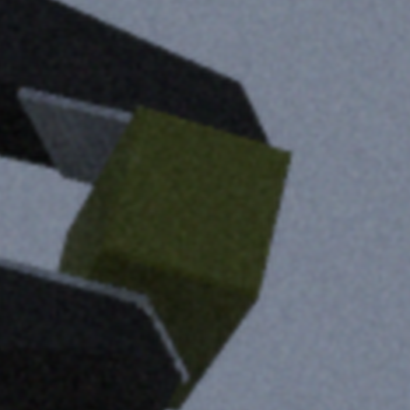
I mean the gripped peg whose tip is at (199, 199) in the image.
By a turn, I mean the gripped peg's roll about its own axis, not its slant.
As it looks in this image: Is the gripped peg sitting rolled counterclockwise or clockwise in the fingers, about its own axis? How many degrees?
Counterclockwise, 12 degrees
